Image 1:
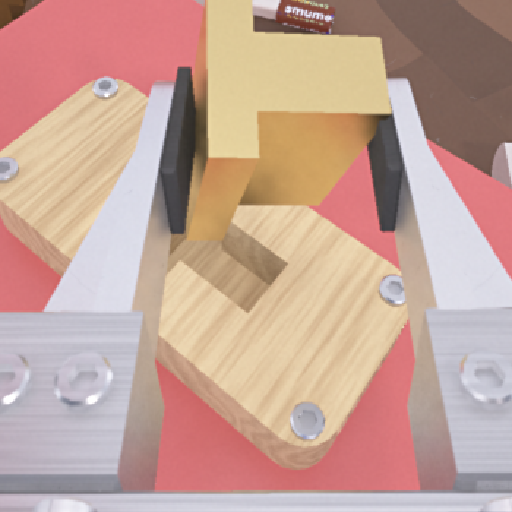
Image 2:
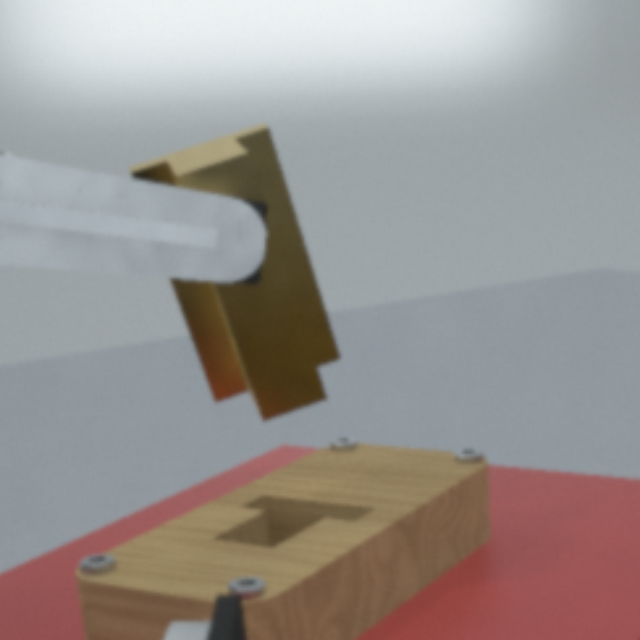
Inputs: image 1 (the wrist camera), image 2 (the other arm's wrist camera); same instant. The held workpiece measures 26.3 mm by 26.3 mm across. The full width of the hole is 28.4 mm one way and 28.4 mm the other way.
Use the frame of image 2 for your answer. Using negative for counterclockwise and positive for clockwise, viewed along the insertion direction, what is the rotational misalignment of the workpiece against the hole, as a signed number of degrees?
-42°

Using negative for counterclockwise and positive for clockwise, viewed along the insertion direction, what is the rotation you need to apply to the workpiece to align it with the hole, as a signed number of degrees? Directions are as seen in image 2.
+42°

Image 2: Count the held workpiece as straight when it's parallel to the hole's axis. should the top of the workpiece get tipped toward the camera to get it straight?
no

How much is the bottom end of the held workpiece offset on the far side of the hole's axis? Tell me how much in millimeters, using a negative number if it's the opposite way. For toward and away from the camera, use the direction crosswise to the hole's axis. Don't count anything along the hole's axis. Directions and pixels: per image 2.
-6.2

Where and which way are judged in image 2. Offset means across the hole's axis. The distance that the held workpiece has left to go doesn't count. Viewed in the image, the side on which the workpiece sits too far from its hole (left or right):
Right

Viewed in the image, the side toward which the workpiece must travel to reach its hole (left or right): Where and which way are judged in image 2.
Left

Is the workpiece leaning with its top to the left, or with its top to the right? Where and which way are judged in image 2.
Top to the left
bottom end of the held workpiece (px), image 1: (252, 174)
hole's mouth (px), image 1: (219, 250)
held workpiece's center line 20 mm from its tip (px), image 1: (269, 137)
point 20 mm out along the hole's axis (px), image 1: (220, 205)
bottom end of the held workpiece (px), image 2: (283, 390)
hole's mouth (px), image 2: (281, 521)
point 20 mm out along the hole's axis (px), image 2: (273, 426)
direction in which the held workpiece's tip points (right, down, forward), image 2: [0.26, 0.85, 0.47]
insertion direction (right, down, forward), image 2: [0.05, 0.94, 0.35]
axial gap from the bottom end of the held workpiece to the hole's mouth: 28.4 mm
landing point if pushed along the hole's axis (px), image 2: (295, 530)
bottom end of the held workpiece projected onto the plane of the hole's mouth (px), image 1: (246, 241)
